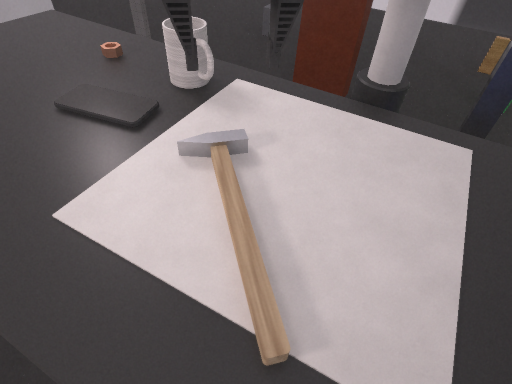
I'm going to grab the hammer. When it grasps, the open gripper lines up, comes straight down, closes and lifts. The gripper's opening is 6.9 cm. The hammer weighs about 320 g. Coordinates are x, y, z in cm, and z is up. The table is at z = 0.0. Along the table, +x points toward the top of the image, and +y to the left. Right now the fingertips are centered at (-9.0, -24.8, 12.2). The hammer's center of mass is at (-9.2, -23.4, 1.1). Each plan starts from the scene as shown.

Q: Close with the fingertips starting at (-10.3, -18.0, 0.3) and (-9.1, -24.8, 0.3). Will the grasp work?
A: Yes.

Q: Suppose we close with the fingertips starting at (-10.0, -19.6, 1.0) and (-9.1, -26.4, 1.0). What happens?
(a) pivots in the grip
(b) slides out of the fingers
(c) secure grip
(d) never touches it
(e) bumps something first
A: c

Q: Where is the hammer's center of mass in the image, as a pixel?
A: (222, 154)

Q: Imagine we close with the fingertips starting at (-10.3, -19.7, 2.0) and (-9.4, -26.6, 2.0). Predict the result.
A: The fingers miss it, and close on air.

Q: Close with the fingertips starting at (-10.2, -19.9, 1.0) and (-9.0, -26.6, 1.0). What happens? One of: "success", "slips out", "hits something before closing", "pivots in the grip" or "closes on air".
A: success

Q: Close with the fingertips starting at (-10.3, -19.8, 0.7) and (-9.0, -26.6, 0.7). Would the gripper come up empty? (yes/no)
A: no

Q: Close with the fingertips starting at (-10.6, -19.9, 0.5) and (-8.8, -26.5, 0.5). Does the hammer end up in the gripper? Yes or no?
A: Yes

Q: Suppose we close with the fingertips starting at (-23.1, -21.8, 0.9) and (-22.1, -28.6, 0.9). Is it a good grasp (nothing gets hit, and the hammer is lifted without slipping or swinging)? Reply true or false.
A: false

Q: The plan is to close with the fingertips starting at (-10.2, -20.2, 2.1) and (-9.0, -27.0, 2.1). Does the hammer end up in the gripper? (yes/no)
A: no

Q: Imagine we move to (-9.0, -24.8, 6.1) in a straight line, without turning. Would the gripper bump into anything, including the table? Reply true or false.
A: false

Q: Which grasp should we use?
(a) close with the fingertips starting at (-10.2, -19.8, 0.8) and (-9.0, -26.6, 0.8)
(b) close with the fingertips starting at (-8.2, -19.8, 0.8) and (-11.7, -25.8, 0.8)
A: (a)
